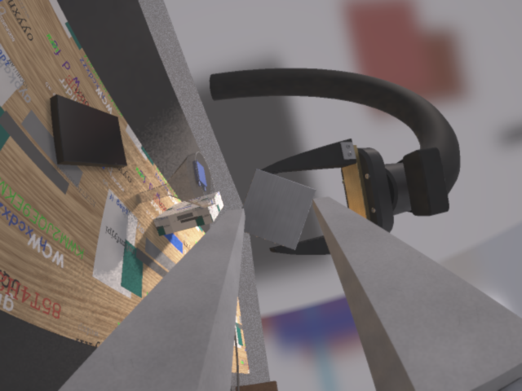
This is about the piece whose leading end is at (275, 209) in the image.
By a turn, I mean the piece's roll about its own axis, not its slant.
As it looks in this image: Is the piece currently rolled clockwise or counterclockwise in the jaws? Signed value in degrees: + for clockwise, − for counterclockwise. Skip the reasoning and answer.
29.0

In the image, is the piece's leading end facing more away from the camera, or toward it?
toward

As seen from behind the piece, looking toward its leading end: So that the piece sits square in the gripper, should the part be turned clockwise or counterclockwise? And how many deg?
clockwise, 29.0°

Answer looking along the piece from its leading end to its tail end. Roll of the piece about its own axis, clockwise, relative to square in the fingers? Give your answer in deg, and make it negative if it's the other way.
29.0

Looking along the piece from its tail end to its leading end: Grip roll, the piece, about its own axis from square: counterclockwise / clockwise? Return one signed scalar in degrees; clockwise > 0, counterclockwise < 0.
-29.0
